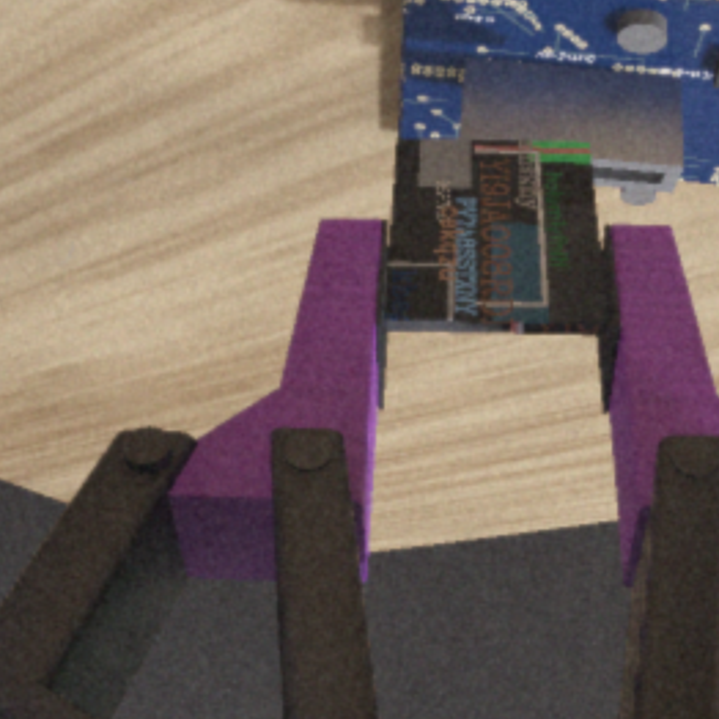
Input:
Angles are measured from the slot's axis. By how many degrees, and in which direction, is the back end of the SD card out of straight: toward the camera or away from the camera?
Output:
21°, toward the camera

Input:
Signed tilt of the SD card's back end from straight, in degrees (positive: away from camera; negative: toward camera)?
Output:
-21°

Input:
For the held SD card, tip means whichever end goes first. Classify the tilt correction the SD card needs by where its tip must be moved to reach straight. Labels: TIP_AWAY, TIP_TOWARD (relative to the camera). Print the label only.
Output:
TIP_TOWARD

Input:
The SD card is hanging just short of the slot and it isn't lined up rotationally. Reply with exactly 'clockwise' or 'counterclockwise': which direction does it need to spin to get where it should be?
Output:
clockwise

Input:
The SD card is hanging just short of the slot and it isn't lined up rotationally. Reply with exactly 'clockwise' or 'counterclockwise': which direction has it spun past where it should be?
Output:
counterclockwise

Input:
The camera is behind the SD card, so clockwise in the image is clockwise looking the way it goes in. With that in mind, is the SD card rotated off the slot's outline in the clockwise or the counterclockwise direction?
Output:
It's rotated off in the counterclockwise direction.

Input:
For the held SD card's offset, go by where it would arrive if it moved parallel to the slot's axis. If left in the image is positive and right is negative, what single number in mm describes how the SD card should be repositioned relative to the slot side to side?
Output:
-9.8 mm

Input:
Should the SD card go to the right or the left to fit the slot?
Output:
It should go to the right.

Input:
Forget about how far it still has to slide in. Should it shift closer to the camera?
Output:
No

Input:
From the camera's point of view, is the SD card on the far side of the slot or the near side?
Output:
The near side

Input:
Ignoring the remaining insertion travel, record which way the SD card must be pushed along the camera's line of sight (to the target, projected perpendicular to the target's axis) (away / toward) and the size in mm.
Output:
Away, 6.9 mm

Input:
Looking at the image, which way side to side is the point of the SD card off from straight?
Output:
Left
